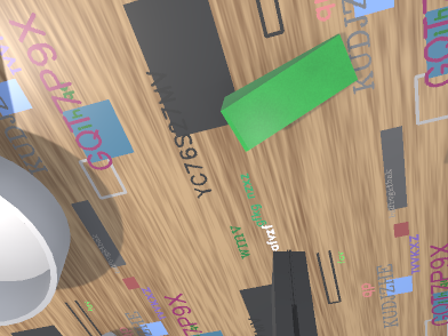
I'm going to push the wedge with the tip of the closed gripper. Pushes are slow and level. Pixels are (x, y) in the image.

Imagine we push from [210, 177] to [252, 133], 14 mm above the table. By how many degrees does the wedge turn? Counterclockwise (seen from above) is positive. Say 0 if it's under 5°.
0
